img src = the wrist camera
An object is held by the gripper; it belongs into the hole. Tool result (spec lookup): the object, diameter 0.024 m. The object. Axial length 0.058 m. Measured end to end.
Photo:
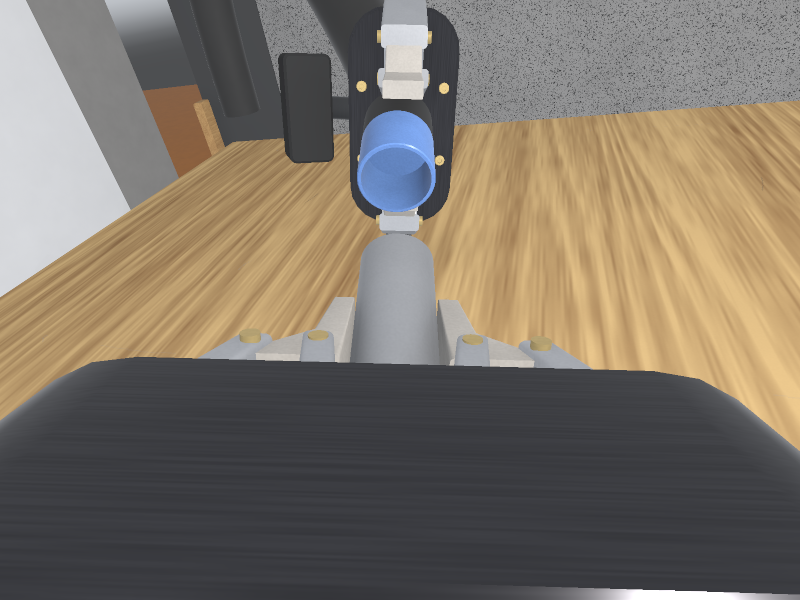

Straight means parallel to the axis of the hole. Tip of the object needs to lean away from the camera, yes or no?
No

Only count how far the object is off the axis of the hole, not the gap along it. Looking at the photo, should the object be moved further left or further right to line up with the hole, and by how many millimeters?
Further left, 1.1 mm

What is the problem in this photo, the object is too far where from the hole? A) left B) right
B

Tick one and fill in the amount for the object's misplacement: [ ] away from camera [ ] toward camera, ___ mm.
Away from camera, 15.0 mm

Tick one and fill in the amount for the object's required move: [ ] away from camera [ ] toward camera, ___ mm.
Toward camera, 15.0 mm
